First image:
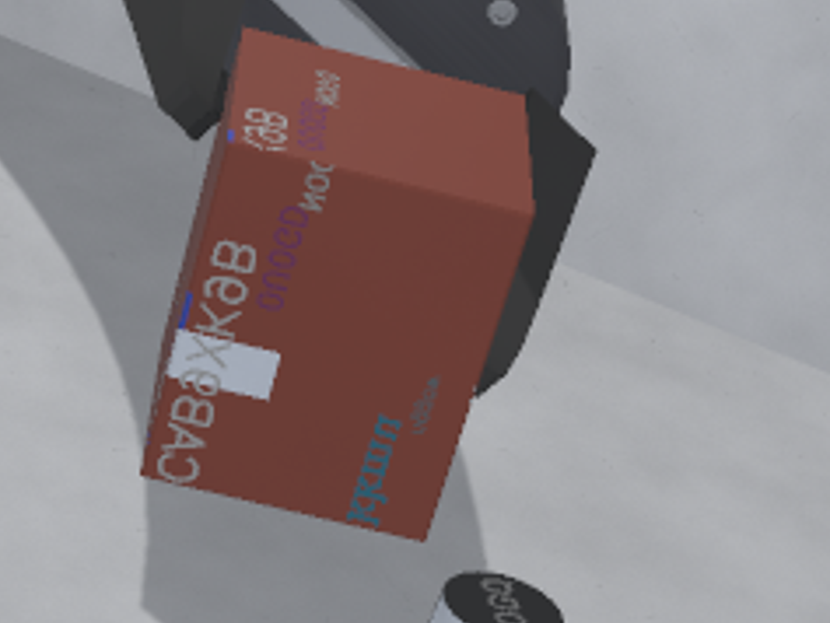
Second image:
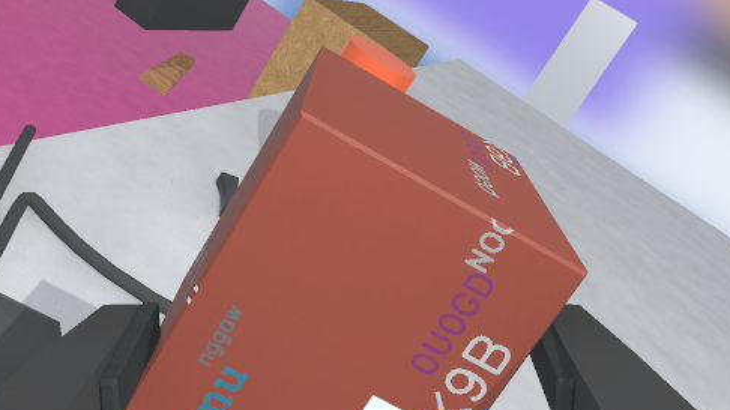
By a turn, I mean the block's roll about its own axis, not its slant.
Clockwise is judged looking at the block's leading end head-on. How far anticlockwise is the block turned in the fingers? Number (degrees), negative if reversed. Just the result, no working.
+30.8
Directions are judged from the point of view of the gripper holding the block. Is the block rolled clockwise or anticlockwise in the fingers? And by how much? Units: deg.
30.8 degrees clockwise
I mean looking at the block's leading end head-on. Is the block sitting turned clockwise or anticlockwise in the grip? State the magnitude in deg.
30.8 degrees anticlockwise
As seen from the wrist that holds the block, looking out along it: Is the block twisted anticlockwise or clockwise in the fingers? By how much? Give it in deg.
30.8 degrees clockwise
